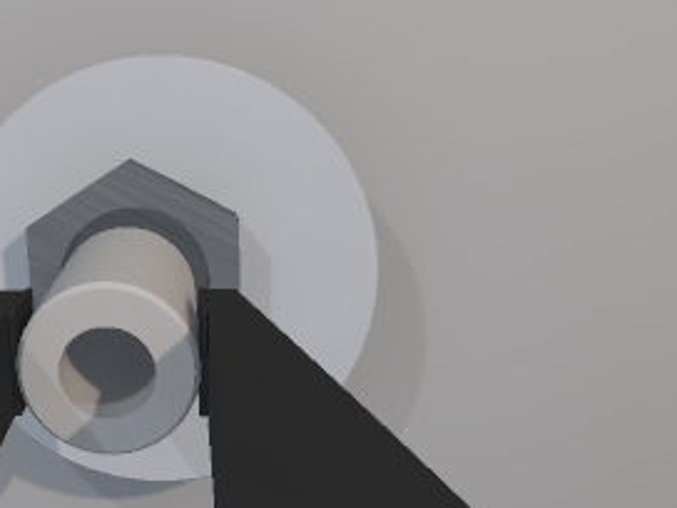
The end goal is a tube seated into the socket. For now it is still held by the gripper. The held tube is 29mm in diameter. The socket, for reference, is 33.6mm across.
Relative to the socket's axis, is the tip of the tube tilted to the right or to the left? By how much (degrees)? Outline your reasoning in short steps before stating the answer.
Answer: Tip at (127, 294)
30 mm back along its center line: (115, 339)
If it were straight, that would be at (115, 330)
The difference has a component of 0.6 px to the right
At about 5.68 px/mm, that's 0.6 / 5.68 = 0.1 mm
Its rear end leans asin(0.1 / 30) = 0° that way
So: 0 degrees
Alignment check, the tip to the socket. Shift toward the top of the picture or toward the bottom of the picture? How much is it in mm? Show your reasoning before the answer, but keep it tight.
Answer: Tip at (127, 294), socket at (134, 282)
Gap along the axis ≈ 6.8 mm
Pushed straight in, it lands at (129, 287)
Its miss has a component of 4.9 px toward the bottom of the picture
Scale that way ≈ 4.41 px/mm
Offset = 4.9 / 4.41 = 1.1 mm
So: Up, 1.1 mm
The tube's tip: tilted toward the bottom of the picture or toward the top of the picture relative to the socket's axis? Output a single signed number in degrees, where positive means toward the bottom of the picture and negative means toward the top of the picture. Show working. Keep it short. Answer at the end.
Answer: Tip at (127, 294)
30 mm back along its center line: (115, 339)
If it were straight, that would be at (115, 330)
The difference has a component of 8.4 px toward the bottom of the picture
At about 5.51 px/mm, that's 8.4 / 5.51 = 1.5 mm
Its rear end leans asin(1.5 / 30) = 3° that way, so its tip points toward the top of the picture
So: -3
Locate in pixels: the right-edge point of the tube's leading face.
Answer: (195, 293)
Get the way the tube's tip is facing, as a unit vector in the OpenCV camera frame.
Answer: [0.00, -0.34, 0.94]
